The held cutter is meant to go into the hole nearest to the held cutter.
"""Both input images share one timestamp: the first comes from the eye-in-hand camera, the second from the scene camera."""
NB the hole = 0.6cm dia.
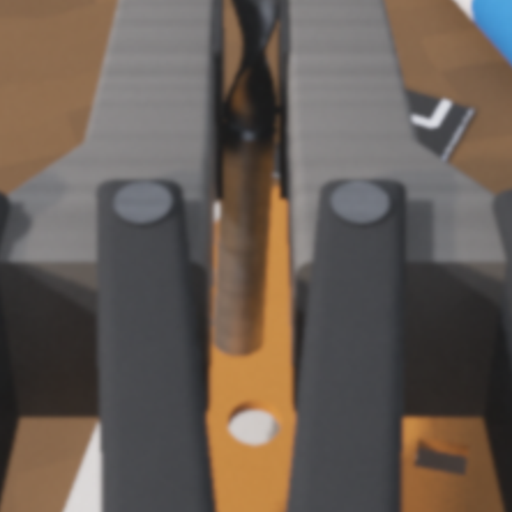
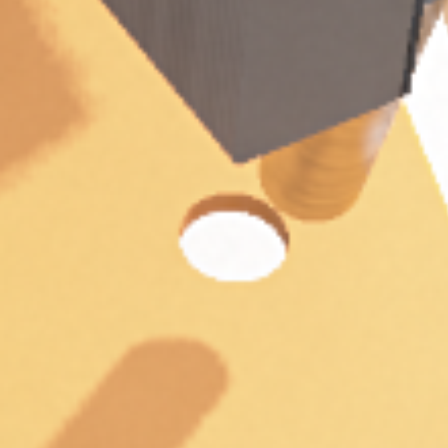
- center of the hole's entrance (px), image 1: [254, 421]
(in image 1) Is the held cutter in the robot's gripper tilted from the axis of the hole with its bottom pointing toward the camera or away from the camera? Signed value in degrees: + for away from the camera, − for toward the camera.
-13
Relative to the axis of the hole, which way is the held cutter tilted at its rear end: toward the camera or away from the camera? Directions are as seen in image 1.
away
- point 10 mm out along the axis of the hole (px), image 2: [248, 127]
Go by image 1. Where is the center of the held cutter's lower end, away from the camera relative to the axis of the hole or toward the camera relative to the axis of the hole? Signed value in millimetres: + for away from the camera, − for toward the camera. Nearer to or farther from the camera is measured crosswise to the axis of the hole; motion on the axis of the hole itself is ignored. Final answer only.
3.5
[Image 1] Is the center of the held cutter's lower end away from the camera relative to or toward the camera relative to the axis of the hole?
away
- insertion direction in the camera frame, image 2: [0.01, 0.61, 0.79]
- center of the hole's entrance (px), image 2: [234, 236]
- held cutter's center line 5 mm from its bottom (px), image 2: [325, 140]
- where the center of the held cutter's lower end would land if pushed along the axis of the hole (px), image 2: [295, 271]
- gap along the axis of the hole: 8.7 mm
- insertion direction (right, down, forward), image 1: [0.00, 0.82, 0.57]
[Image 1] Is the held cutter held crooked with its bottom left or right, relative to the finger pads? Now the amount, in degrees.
left, 3°
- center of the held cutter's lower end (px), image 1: [238, 345]
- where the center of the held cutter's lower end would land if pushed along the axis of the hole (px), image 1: [238, 396]
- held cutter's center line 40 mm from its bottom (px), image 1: [255, 12]
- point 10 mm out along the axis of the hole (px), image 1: [254, 361]
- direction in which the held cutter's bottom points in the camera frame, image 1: [-0.05, 0.93, 0.36]
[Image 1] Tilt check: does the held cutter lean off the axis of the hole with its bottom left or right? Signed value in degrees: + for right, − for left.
-3
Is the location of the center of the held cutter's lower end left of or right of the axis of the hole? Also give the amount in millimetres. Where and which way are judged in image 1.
left, 1.8 mm
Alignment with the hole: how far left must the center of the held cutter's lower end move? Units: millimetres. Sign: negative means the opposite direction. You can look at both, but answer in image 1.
-1.8
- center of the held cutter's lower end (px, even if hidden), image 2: [309, 177]
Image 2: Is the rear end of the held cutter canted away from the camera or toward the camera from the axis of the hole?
toward
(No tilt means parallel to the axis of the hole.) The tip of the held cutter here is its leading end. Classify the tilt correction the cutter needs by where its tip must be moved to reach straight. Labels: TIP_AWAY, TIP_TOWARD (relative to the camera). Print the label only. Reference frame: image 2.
TIP_TOWARD
